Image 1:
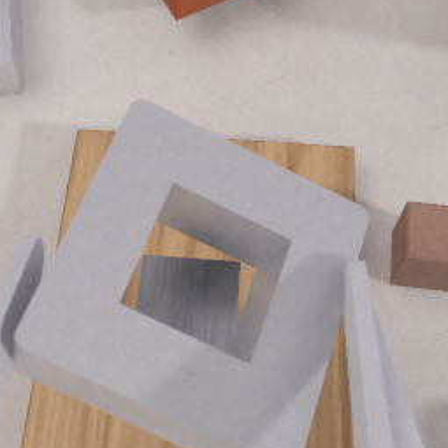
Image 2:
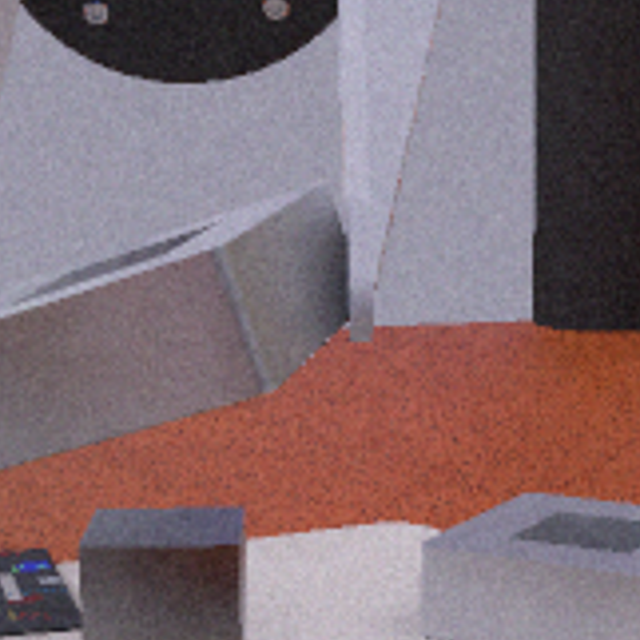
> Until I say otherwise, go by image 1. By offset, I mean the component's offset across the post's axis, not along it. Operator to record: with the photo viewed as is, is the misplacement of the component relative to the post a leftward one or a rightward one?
Leftward
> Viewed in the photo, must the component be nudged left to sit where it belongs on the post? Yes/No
No
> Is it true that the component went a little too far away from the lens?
No
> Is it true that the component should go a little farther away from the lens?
Yes
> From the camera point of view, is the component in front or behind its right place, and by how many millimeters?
In front, 3 mm
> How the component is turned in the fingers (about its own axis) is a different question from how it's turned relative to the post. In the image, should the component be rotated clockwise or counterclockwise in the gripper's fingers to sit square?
counterclockwise
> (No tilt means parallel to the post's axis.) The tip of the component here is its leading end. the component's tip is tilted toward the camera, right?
no
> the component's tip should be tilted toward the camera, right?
yes
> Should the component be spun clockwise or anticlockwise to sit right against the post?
anticlockwise
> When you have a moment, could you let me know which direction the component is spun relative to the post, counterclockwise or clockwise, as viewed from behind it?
Clockwise
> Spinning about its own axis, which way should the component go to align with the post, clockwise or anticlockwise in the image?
It should go anticlockwise.
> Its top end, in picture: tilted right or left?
right
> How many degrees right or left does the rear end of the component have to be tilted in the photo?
18° left.
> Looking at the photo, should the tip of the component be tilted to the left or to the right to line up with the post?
To the right.
